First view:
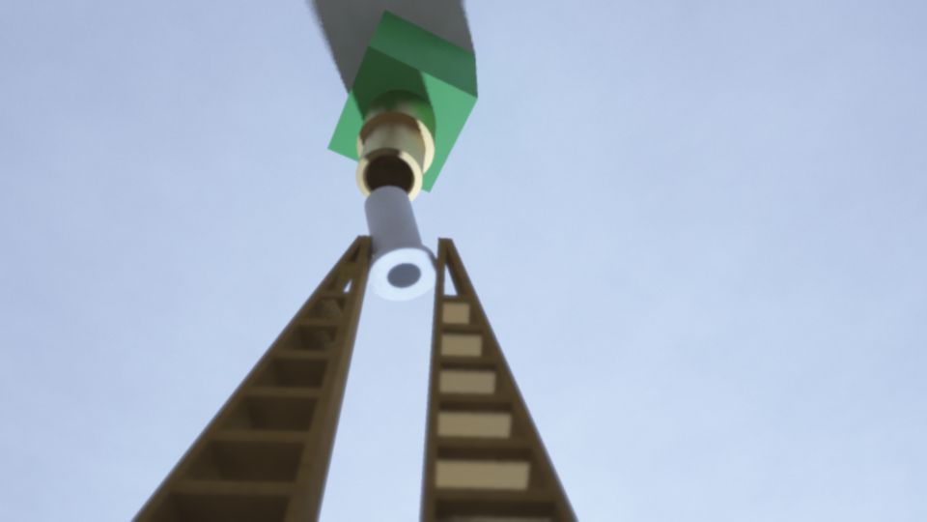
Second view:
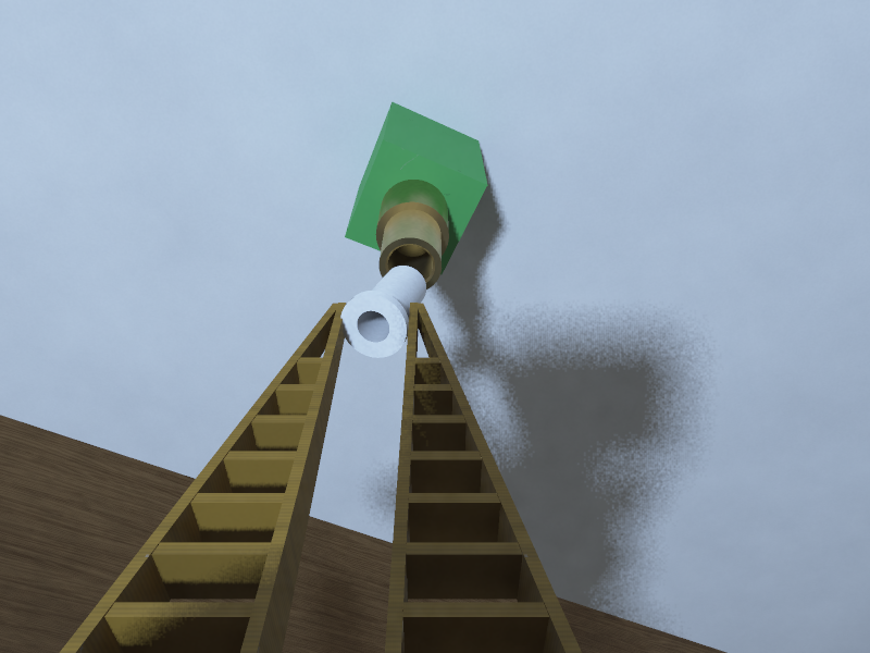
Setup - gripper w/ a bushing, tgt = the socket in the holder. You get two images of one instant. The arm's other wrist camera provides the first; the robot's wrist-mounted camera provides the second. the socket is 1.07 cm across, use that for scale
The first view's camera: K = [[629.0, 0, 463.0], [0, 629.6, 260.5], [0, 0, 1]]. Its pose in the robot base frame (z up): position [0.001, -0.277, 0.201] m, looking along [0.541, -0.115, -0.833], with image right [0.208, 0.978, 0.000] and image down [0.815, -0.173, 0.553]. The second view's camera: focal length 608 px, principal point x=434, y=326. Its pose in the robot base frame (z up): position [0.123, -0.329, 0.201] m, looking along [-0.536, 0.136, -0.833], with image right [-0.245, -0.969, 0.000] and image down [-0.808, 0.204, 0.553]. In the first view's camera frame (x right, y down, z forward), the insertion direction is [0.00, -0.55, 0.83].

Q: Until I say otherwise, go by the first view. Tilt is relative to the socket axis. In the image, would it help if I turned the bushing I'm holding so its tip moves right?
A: Yes

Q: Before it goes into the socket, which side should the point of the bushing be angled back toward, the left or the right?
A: It should be angled back toward the right.

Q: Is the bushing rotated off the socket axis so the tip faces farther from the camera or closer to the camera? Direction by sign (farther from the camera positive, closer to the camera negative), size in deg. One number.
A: -6

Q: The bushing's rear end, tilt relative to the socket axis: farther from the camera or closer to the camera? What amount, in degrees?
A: Farther, 6 degrees

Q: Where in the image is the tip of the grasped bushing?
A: x=387, y=205

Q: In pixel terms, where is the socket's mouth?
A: x=388, y=178

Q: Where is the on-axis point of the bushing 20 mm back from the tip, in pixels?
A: x=402, y=269

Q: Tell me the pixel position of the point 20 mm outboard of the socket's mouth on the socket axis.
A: x=378, y=223

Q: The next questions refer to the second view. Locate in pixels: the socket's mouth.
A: x=410, y=266

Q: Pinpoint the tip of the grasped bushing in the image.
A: x=405, y=286

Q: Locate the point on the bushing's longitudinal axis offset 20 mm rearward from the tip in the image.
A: x=376, y=322

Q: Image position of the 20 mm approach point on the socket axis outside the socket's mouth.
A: x=407, y=311

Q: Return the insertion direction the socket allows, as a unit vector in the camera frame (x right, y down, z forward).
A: [0.00, -0.55, 0.83]

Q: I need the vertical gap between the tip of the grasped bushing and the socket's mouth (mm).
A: 11 mm

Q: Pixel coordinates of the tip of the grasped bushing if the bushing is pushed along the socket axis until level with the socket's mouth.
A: x=407, y=263

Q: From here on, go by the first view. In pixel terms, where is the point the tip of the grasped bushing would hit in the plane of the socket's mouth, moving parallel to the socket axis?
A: x=392, y=181
